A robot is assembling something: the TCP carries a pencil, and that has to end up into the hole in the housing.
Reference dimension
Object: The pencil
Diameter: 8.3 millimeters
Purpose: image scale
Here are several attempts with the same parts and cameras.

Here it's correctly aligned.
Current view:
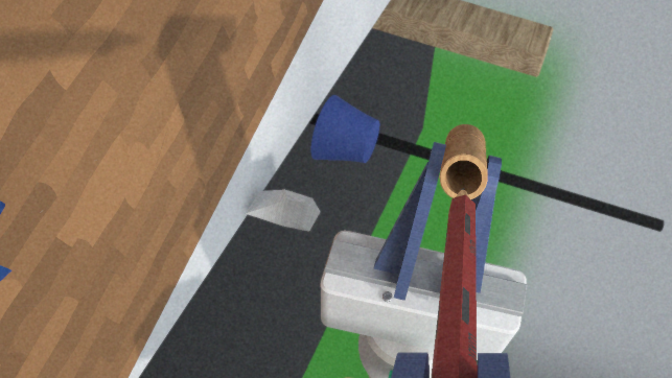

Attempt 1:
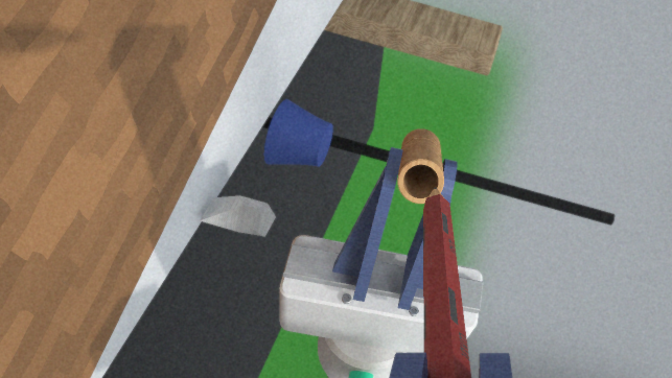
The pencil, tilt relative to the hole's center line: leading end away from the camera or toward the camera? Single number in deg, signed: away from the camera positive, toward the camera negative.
0.0
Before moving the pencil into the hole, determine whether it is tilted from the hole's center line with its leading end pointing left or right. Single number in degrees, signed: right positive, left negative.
0.0
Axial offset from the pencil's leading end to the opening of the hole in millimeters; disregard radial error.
24 mm

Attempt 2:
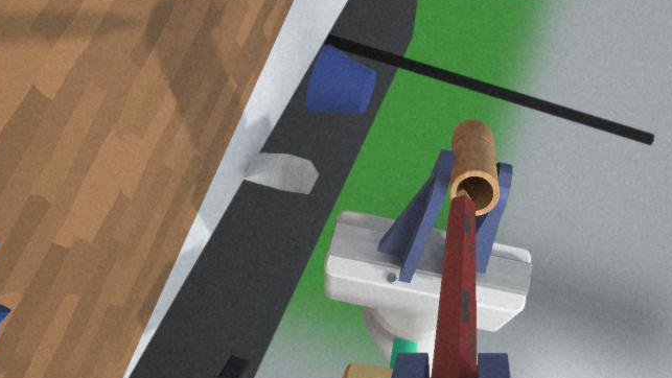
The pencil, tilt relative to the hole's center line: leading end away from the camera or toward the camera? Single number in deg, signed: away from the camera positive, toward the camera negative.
+7.5
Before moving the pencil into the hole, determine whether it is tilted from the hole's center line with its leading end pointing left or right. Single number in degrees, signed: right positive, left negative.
+0.7
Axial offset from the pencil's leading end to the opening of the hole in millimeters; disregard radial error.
4 mm

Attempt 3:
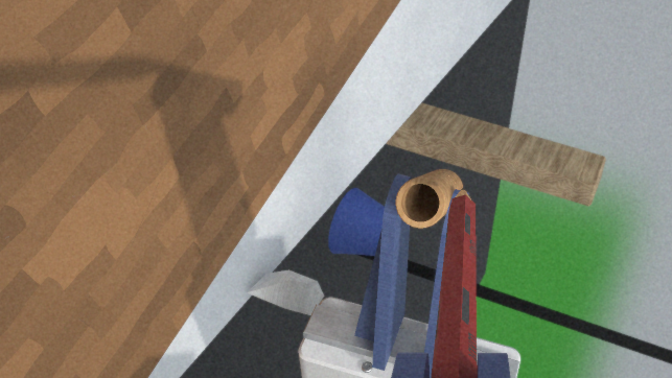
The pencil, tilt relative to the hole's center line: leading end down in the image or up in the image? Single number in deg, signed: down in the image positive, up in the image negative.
-11.5
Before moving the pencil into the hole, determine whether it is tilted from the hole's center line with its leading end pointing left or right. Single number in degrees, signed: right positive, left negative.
-5.3
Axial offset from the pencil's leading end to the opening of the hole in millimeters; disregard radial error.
Can't tell exactly from nearly end-on: probably 0 to 11 mm. A side view would settle it.

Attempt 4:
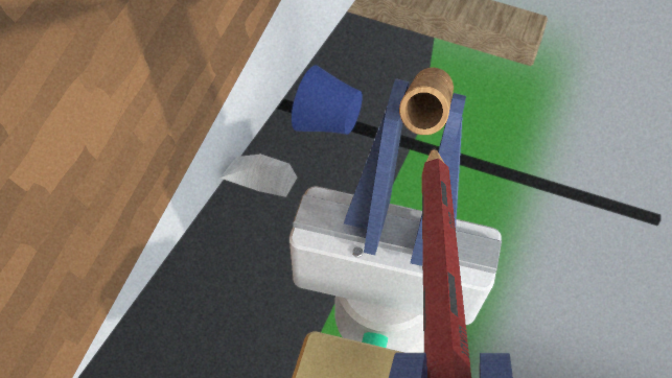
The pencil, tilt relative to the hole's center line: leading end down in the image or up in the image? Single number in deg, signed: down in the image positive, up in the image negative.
-6.8
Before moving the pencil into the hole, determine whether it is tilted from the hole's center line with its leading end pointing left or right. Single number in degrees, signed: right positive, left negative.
-4.1
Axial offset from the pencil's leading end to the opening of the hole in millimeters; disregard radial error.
Can't tell exactly from nearly end-on: probably 0 to 23 mm. A side view would settle it.

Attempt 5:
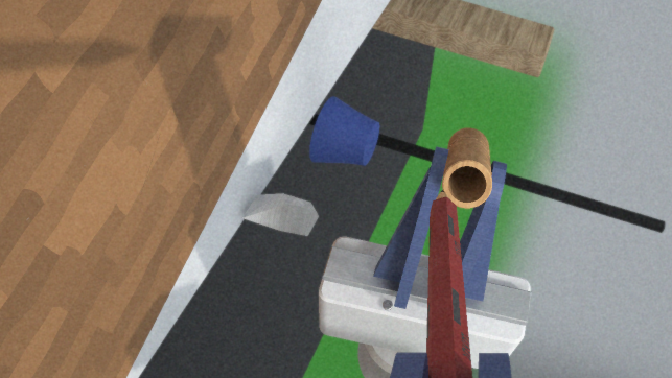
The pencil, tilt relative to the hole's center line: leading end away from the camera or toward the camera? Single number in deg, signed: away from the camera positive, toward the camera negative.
+0.6
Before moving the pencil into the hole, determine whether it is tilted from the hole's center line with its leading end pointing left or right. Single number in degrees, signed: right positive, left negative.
-2.9
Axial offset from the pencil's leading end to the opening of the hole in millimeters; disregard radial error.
4 mm

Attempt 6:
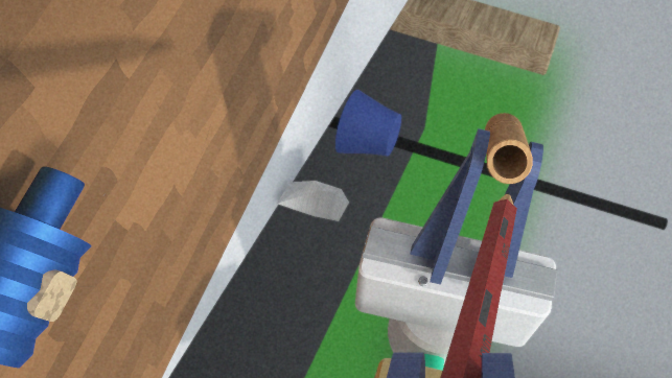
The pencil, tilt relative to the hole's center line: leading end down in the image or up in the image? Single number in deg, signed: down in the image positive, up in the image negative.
+0.7
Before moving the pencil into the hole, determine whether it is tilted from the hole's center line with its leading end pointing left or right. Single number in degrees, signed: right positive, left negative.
+6.5
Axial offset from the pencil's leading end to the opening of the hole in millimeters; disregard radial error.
Can't tell exactly from nearly end-on: probably 11 to 39 mm. A side view would settle it.

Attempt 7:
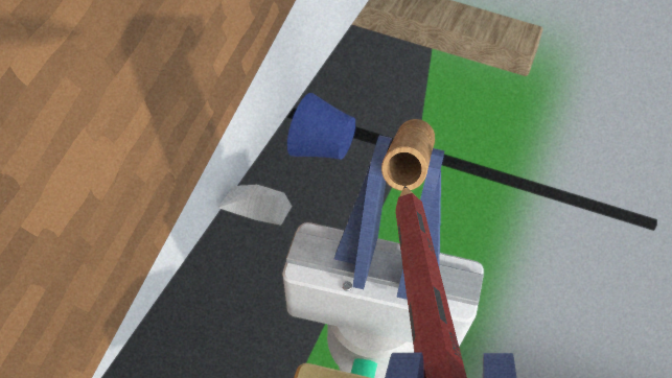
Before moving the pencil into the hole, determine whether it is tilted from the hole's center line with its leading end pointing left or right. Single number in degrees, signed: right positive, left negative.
-8.0
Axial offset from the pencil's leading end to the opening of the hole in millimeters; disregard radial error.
29 mm
